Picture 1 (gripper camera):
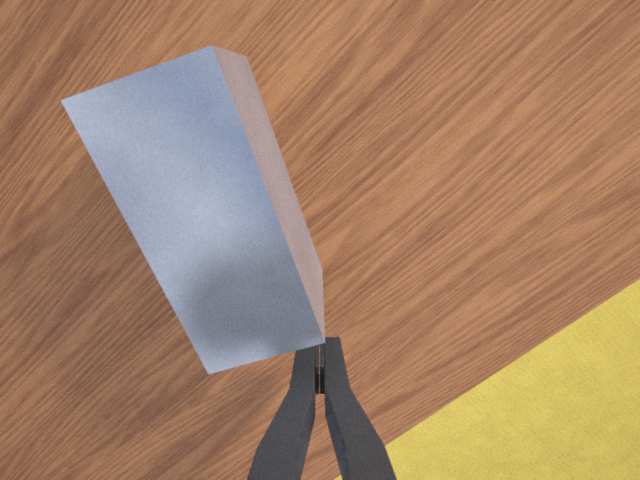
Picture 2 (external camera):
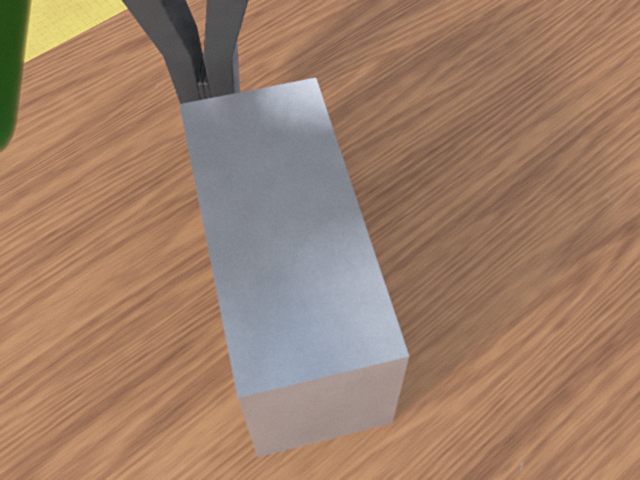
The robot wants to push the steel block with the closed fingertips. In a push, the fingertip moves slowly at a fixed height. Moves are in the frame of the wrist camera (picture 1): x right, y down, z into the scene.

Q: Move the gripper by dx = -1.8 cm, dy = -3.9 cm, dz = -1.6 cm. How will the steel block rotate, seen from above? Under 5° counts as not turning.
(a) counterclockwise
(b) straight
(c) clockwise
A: b

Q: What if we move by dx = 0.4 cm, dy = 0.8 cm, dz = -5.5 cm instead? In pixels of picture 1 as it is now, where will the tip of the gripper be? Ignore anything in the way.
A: [331, 432]

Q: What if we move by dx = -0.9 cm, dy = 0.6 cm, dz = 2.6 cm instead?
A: [301, 347]
